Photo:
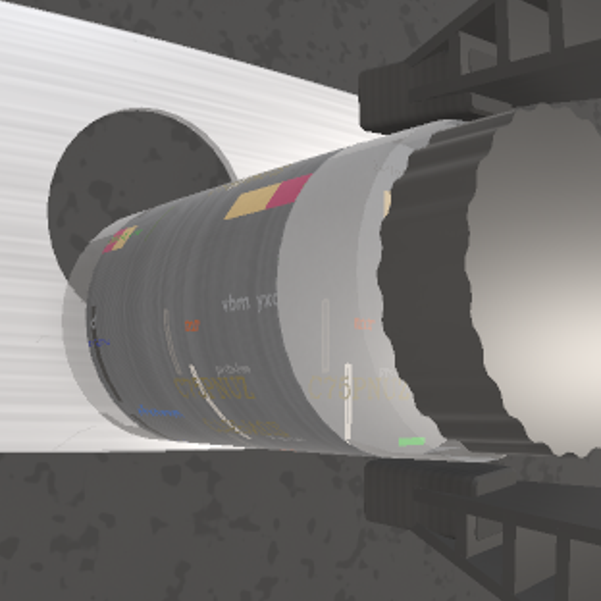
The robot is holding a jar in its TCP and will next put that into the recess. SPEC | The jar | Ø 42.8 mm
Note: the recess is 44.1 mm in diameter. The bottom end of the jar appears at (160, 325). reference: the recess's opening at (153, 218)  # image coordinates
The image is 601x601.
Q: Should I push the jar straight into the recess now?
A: Not yet. Swing the jar's tail end 2° toward the viewer, pivoting on its leading end. Shift the jar 20 mm toward the top of the picture and 4 mm away from the viewer. Then guide it straight in.
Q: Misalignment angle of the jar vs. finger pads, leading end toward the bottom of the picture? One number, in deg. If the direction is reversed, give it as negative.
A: 4
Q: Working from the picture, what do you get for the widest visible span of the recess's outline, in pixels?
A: 227
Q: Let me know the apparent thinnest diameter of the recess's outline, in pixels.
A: 196
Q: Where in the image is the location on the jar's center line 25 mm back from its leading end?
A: (237, 316)
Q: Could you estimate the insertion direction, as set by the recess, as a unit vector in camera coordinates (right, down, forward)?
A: [-0.67, 0.07, 0.74]
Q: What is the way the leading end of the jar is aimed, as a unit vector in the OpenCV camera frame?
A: [-0.70, 0.07, 0.71]
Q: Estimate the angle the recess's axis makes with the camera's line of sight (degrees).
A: 30
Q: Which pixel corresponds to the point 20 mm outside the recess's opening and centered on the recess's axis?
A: (208, 200)
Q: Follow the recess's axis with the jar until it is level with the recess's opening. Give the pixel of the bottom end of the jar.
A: (155, 326)
